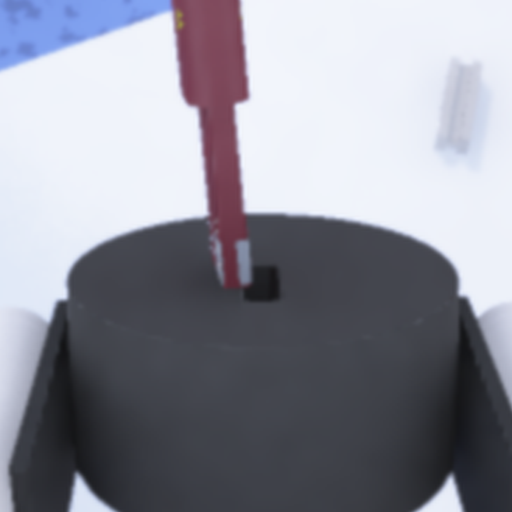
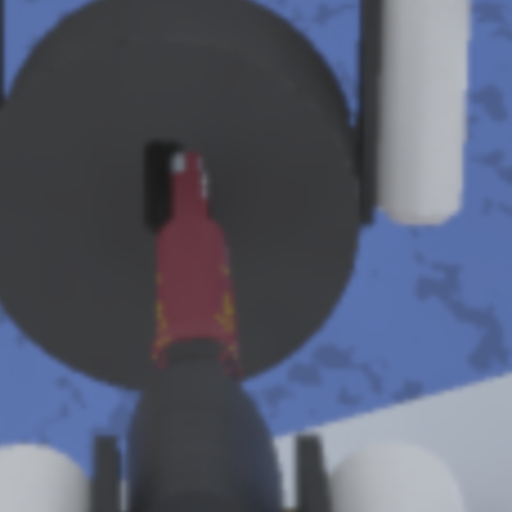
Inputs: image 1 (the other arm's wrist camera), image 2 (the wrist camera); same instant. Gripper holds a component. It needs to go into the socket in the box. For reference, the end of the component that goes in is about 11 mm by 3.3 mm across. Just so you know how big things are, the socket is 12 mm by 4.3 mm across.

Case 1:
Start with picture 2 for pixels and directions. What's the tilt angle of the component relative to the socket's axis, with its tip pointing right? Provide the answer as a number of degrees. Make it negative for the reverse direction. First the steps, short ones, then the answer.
Tip at (192, 195)
50 mm back along its center line: (201, 414)
If it were straight, that would be at (157, 417)
The difference has a component of 42.9 px right
At about 11.11 px/mm, that's 42.9 / 11.11 = 3.9 mm
Its back end leans asin(3.9 / 50) = 4° that way, so its tip points left
So: -4
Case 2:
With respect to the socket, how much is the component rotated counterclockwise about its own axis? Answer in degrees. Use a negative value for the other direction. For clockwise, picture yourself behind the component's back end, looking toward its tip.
8
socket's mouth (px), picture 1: (261, 281)
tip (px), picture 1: (231, 271)
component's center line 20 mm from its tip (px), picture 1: (215, 103)
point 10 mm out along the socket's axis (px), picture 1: (260, 198)
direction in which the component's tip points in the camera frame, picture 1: [0.09, 0.98, 0.19]
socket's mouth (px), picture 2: (164, 188)
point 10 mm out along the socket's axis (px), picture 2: (157, 224)
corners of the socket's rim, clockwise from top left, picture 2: (145, 140), (182, 141), (182, 235), (146, 234)
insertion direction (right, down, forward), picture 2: [0.08, -0.39, 0.92]
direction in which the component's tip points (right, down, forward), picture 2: [0.00, -0.38, 0.93]
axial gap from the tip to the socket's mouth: 1.2 mm
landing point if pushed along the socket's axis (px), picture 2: (193, 191)
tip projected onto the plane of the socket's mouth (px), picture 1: (231, 281)
